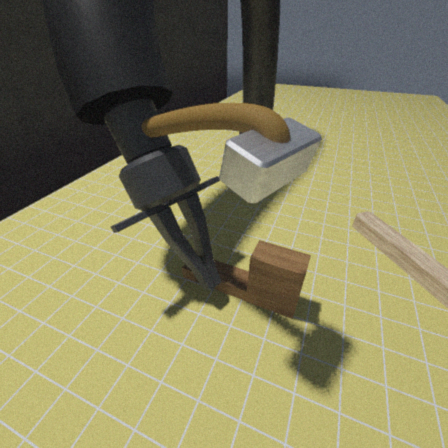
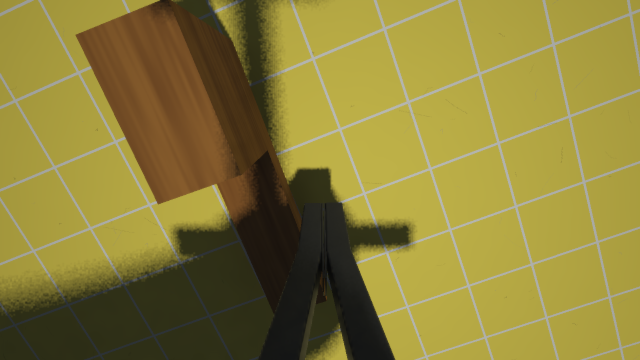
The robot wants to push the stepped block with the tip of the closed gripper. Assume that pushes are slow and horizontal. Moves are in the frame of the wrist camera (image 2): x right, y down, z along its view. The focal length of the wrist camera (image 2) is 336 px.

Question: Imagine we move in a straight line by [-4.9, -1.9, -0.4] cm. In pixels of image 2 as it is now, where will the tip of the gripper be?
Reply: [198, 167]

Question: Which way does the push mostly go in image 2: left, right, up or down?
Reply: left

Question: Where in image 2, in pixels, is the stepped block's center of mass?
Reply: [226, 148]

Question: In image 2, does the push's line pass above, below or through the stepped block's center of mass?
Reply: Below it

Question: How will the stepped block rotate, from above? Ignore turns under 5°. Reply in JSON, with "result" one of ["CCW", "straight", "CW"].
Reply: {"result": "CW"}

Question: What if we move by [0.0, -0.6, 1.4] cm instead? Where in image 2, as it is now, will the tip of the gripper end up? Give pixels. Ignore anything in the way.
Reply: [323, 197]

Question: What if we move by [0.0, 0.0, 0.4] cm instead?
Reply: [323, 212]
